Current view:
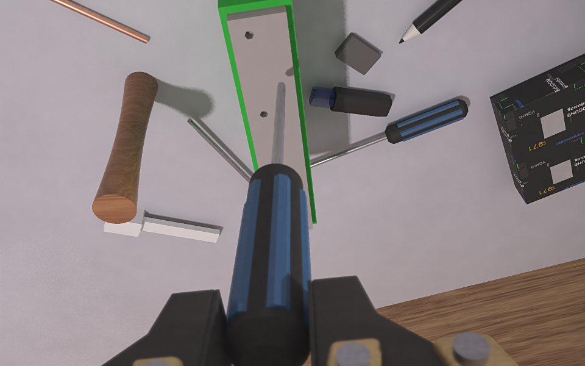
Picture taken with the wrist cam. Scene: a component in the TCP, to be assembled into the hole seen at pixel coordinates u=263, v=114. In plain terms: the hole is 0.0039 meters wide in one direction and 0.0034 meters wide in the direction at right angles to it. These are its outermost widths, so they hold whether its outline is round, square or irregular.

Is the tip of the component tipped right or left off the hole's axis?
Right
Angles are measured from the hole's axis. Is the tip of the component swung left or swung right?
It's swung right.
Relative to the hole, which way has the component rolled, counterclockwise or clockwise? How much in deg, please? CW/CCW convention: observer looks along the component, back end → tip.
Unclear from this view: probably between 19° clockwise and 19° counterclockwise. I'd look again from closer, or from another side.
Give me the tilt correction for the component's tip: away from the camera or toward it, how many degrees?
Toward the camera, 15°
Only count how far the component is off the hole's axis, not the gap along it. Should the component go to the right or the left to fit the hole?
It should go to the left.
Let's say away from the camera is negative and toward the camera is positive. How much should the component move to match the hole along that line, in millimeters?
-20.8 mm
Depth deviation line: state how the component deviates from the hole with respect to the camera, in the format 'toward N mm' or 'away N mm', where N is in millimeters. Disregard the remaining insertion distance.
toward 20.8 mm
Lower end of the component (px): [281, 85]
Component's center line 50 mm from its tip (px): [278, 132]
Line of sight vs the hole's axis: 36°
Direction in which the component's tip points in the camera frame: [0.00, -0.48, 0.88]
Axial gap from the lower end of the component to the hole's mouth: 10.2 mm
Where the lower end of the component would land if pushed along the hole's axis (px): [279, 72]
